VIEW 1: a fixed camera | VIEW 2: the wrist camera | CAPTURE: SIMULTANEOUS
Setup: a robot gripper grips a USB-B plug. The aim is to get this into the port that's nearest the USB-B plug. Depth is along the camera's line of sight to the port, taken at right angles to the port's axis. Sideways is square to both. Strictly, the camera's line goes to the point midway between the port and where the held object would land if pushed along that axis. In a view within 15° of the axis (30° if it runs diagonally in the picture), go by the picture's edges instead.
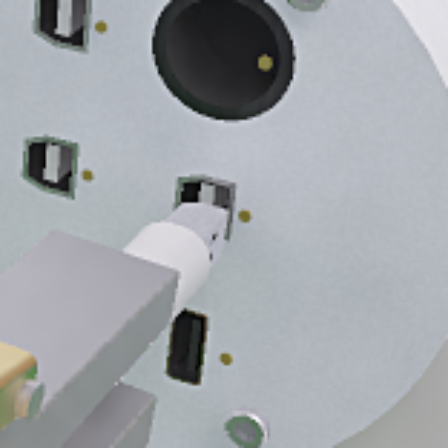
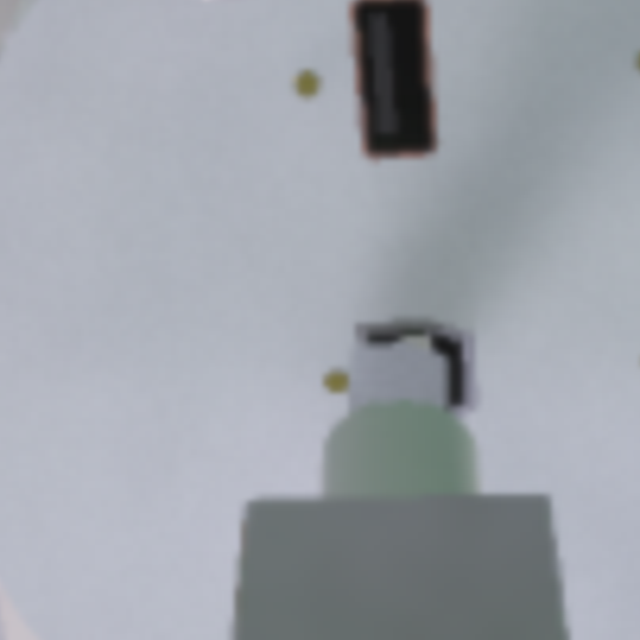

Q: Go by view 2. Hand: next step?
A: Roll the USB-B plug 3.4 degrees counterclockwise, as seen from its back end. Shift the USB-B plug 1.6 mm right and 1.3 mm away from the camera. Then slide it straight in.
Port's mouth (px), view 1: (204, 204)
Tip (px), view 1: (202, 225)
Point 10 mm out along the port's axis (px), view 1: (179, 230)
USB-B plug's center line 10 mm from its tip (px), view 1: (178, 251)
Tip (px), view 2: (398, 387)
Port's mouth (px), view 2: (418, 375)
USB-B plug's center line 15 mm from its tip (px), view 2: (400, 486)
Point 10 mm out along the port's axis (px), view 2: (420, 437)
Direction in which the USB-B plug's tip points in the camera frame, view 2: [-0.03, -0.55, 0.83]
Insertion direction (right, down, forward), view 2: [-0.03, -0.55, 0.83]
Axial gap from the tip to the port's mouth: 4.2 mm
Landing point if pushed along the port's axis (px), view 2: (398, 361)
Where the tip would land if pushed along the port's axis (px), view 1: (212, 214)
